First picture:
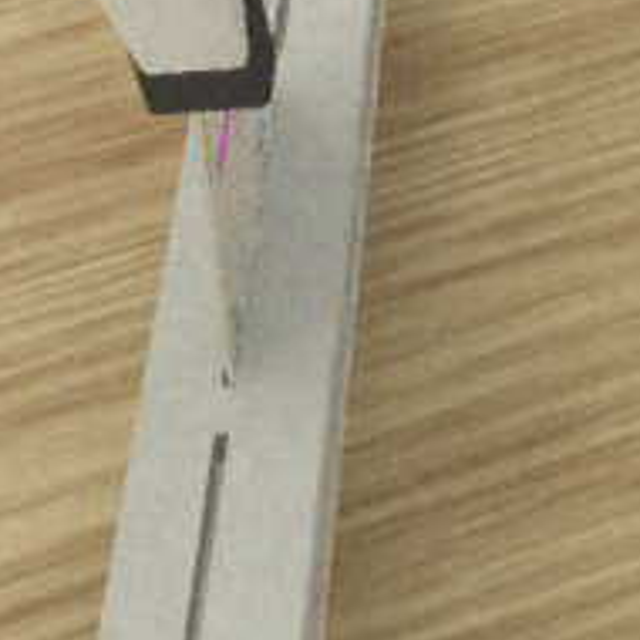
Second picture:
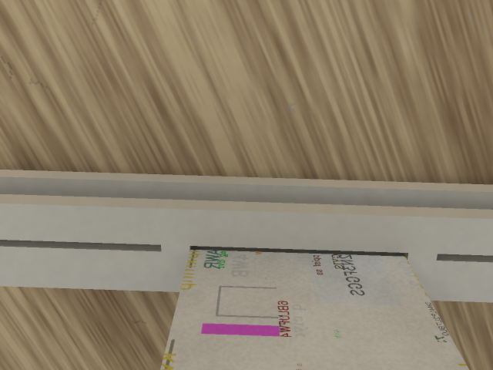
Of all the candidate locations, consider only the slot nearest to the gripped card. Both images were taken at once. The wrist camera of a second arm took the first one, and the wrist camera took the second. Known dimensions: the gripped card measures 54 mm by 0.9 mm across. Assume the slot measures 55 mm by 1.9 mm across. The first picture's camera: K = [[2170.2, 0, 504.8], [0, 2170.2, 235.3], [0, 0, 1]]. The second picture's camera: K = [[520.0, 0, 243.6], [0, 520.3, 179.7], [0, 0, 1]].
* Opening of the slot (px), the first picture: (251, 227)
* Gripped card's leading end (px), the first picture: (253, 228)
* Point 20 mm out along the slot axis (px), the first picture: (239, 123)
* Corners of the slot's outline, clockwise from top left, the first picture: (265, 88), (278, 89), (236, 383), (221, 383)
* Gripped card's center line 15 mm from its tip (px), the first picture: (245, 150)
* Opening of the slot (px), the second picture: (298, 252)
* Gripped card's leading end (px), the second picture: (297, 254)
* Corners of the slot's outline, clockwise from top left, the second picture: (191, 245), (406, 252), (405, 259), (191, 252)
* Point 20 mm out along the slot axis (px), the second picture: (305, 296)
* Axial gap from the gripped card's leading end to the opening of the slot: 0.2 mm
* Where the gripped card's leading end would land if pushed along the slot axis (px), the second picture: (297, 253)
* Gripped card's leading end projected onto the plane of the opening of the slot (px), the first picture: (254, 228)
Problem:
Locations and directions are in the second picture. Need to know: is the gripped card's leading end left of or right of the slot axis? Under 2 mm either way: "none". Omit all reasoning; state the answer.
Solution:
none
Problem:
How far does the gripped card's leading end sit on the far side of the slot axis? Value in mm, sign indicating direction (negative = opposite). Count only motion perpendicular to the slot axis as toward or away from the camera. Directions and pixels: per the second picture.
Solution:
0.3
